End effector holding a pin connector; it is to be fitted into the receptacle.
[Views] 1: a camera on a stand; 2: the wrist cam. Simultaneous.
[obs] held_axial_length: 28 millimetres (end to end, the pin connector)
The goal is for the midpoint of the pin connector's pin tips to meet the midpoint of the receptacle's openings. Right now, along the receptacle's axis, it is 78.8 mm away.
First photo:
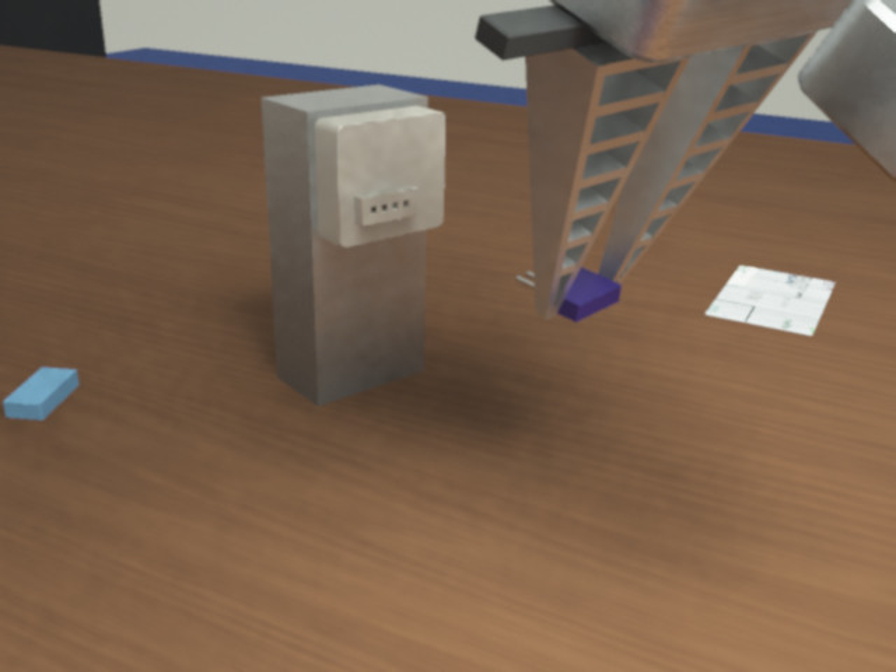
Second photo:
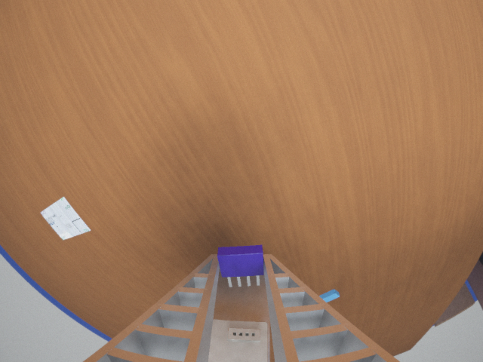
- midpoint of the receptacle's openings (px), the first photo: [390, 207]
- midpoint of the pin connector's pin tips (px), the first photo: [532, 272]
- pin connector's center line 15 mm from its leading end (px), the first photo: [567, 288]
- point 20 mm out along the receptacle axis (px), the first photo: [422, 219]
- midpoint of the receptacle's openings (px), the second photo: [243, 334]
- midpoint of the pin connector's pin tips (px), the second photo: [244, 285]
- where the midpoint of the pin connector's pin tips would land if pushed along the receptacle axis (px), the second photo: [244, 331]
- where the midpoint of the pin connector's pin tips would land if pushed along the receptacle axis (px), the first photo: [389, 214]
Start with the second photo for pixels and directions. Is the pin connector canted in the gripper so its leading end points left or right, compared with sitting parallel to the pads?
right
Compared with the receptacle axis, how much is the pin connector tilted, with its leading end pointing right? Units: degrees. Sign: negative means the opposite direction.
4
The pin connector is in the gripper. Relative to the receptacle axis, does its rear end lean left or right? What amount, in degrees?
4° left
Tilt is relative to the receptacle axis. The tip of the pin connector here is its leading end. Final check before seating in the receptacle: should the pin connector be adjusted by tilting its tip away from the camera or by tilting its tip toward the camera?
It should be adjusted by tilting its tip 6° away from the camera.
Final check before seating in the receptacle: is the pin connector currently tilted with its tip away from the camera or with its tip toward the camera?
It is tilted with its tip 6° toward the camera.
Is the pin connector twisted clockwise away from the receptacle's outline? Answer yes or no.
No
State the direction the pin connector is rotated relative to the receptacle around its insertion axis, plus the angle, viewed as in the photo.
counterclockwise, 3°
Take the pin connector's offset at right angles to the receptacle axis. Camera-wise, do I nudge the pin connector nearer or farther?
nearer
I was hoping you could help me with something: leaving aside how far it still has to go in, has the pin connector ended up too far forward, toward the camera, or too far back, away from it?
back
